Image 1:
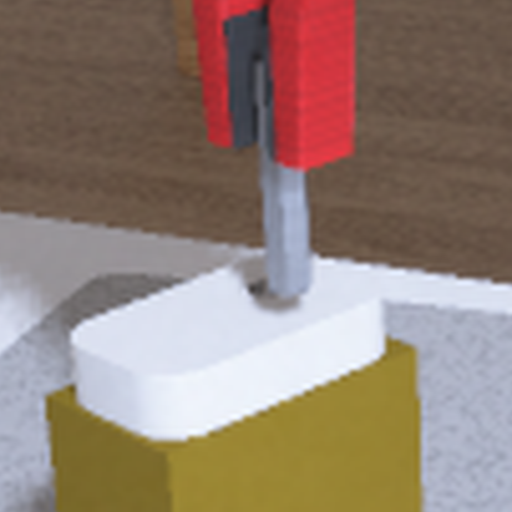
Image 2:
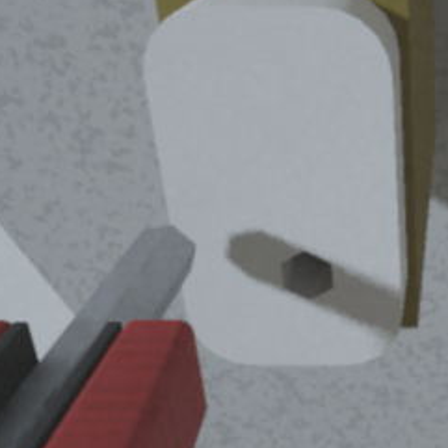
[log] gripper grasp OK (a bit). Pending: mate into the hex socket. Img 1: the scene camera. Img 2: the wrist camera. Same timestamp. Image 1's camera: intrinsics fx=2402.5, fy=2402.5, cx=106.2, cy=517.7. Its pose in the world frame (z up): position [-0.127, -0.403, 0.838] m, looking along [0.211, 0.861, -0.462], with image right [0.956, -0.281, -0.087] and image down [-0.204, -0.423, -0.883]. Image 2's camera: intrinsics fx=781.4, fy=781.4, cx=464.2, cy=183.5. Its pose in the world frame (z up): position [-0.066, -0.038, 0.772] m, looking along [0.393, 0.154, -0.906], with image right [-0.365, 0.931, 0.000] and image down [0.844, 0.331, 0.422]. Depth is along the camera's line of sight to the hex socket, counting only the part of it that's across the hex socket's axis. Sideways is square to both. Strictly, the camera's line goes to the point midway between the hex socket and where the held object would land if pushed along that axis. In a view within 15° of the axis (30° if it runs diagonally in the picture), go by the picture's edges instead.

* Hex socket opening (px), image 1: (267, 288)
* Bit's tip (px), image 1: (290, 288)
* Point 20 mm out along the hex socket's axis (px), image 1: (260, 178)
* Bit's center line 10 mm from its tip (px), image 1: (287, 231)
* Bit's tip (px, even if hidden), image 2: (168, 248)
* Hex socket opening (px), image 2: (307, 275)
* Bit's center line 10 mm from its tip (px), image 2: (138, 291)
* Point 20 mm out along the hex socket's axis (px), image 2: (275, 367)
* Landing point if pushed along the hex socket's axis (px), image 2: (185, 223)
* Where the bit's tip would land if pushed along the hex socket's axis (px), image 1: (292, 326)
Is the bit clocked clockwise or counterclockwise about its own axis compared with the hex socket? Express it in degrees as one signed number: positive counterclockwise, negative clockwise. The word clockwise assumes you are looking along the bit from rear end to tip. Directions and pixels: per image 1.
-18
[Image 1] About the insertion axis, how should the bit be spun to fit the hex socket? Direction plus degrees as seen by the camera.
CCW 18°
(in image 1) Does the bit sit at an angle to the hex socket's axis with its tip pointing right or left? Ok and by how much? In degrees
0°
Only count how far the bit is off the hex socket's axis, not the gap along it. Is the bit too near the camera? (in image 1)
Yes
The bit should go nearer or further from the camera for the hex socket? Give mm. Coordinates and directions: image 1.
Further, 17 mm.
